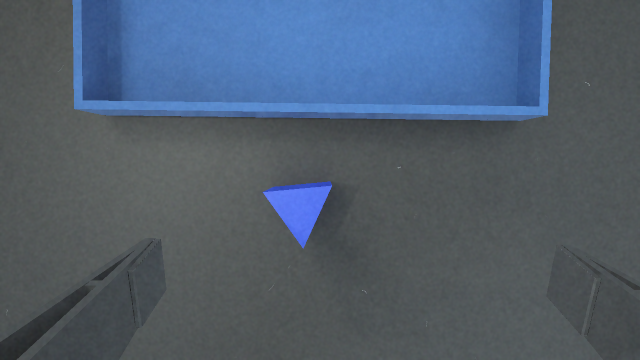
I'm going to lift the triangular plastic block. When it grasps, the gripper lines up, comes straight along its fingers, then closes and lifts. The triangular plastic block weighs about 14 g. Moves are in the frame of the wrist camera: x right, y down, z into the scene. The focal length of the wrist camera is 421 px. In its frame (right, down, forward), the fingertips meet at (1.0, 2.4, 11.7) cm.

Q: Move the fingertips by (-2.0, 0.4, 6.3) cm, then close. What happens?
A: The fingers miss it, and close on air.
